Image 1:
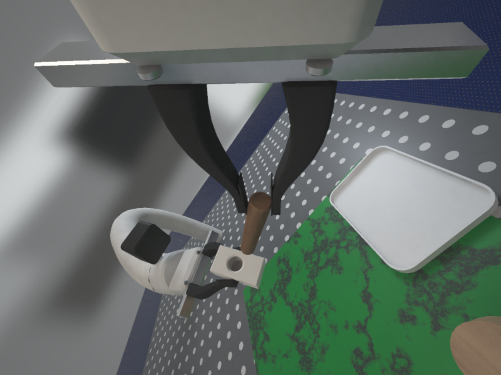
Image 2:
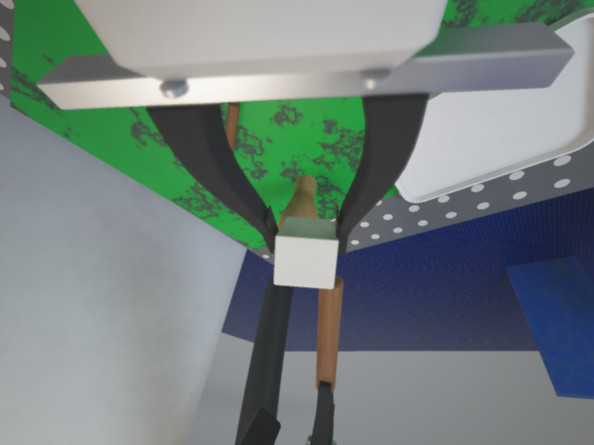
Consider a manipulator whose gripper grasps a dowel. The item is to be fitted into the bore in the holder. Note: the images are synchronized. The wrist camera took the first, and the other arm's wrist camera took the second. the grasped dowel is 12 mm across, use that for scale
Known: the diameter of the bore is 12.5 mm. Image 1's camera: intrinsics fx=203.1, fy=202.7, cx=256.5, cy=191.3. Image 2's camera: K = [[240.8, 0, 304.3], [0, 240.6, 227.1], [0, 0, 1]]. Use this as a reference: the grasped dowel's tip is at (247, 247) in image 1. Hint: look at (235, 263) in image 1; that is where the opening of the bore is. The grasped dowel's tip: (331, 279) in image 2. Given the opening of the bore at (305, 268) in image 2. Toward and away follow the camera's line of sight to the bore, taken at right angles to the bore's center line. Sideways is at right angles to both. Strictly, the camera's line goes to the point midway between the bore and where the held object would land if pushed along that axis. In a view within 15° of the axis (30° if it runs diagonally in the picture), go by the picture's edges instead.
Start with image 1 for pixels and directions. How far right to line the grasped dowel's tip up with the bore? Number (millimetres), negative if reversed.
-14.9
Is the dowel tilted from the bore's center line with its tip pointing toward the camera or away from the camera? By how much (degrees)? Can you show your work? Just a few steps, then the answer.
Tip at (247, 247)
50 mm back along its center line: (254, 224)
If it were straight, that would be at (238, 224)
The difference has a component of 7.3 px toward the camera
At about 1.48 px/mm, that's 7.3 / 1.48 = 4.9 mm
Its back end leans asin(4.9 / 50) = 6° that way, so its tip points away from the camera
So: Away, 6°
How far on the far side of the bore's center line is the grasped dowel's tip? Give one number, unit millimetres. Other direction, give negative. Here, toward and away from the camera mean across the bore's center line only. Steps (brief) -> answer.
Image 1: tip at (247, 247), bore at (235, 263)
Image 2: tip at (331, 279), bore at (305, 268)
Let g be the gap along the axis, d the offset away from image 1's camera, and s the offset to the right in image 1
s ≈ 14.9 mm
In image 1 it looks 3.3 mm out along the axis: 0.28 g + 0.95 d - 0.14 s = 3.3
In image 2 it looks 4.2 mm out along the axis: 0.92 g + 0.28 d - 0.26 s = 4.2
Solving: g = 7.7 mm, d = 3.4 mm
So: 3.4
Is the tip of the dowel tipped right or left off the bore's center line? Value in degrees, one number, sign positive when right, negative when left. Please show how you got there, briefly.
Tip at (247, 247)
50 mm back along its center line: (254, 224)
If it were straight, that would be at (238, 224)
The difference has a component of 13.6 px right
At about 1.61 px/mm, that's 13.6 / 1.61 = 8.4 mm
Its back end leans asin(8.4 / 50) = 10° that way, so its tip points left
So: -10
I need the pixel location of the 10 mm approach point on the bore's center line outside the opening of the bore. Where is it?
(233, 260)
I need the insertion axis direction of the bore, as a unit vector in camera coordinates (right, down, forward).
[0.07, 0.53, 0.85]
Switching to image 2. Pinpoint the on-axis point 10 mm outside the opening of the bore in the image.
(303, 288)
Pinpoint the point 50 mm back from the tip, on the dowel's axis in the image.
(327, 351)
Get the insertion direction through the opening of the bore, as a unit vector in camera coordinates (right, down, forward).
[0.07, -0.97, -0.22]
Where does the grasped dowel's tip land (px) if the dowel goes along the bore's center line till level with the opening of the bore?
(332, 264)
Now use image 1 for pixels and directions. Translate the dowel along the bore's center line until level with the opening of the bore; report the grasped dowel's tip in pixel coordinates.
(248, 250)
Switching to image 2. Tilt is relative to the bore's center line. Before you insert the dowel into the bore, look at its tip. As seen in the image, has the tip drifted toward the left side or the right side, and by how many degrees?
The left side, 3 degrees
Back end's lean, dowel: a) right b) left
a
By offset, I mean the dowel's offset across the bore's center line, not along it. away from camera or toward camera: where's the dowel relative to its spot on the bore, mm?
away from camera, 8.4 mm
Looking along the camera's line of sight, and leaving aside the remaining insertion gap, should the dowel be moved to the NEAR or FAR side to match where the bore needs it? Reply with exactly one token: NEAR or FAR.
NEAR
